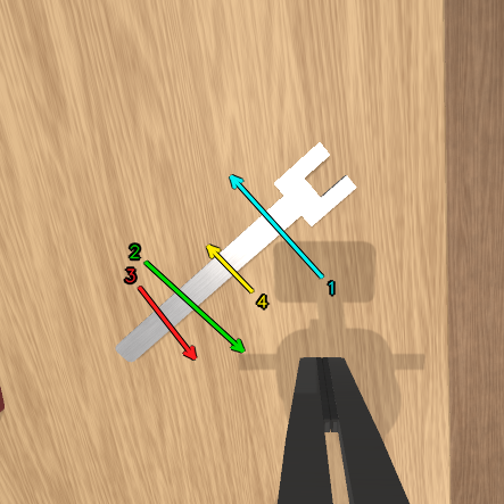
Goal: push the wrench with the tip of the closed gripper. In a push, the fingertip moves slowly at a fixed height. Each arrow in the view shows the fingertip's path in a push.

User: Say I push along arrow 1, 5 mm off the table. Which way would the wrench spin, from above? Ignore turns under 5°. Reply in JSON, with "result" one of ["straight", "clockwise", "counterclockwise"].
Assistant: {"result": "counterclockwise"}
